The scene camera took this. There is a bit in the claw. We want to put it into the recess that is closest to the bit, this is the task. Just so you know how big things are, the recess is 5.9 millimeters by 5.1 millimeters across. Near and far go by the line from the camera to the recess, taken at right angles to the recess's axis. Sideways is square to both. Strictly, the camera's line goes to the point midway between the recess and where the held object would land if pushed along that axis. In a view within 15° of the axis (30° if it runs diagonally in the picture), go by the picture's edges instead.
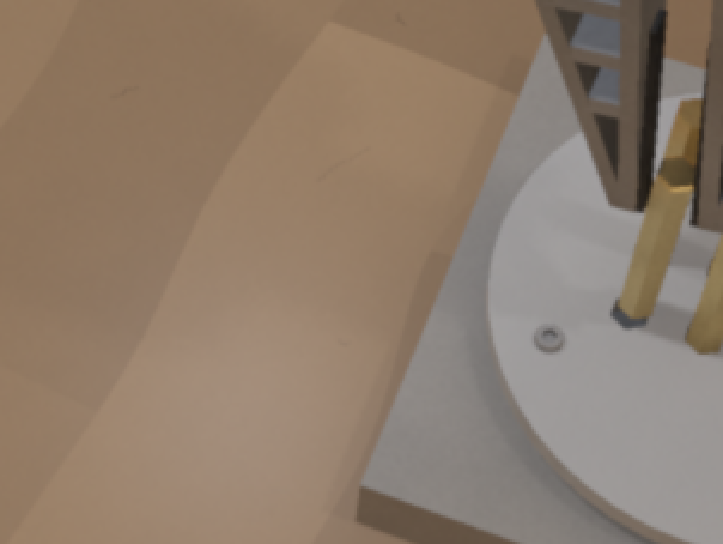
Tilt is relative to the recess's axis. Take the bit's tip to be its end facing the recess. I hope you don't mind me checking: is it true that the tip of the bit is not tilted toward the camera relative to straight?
Yes
